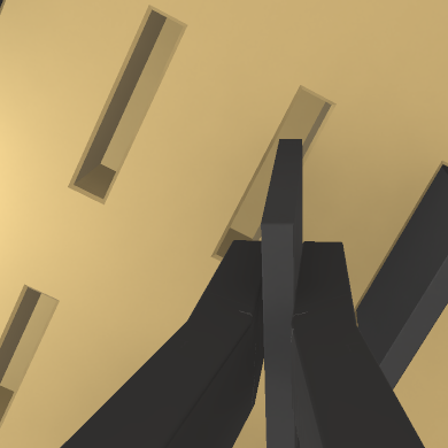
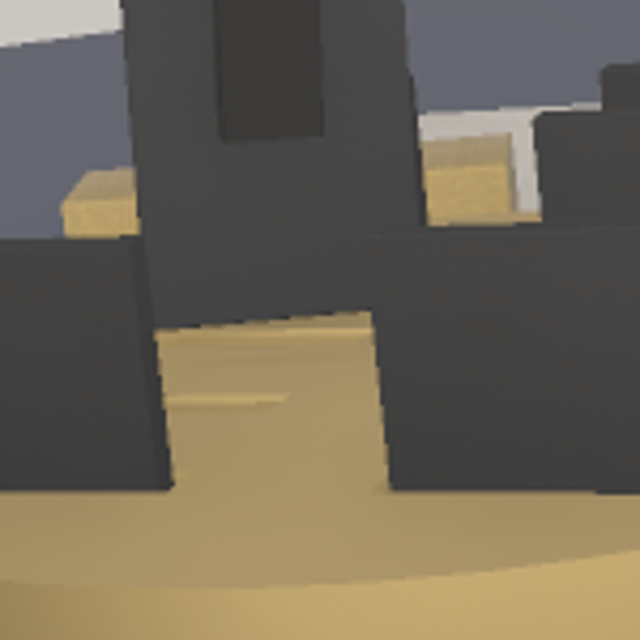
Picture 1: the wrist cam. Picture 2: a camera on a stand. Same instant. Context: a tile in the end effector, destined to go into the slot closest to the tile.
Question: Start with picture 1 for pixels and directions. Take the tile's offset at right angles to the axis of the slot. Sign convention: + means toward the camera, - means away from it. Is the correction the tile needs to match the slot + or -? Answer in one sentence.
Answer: The correction is +.
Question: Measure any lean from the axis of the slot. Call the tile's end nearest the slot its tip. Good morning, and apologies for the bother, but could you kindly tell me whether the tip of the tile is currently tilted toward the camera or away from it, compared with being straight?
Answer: Toward
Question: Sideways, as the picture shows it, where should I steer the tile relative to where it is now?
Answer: Further left
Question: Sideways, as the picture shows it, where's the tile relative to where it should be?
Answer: Too far right
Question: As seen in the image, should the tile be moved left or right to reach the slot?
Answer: Left
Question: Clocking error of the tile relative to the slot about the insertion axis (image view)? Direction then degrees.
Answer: CCW 28 deg
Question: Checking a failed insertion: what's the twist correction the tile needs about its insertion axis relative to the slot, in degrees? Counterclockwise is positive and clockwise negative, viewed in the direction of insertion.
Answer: -28°
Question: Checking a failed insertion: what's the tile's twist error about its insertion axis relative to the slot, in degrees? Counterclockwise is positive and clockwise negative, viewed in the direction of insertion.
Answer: 28°
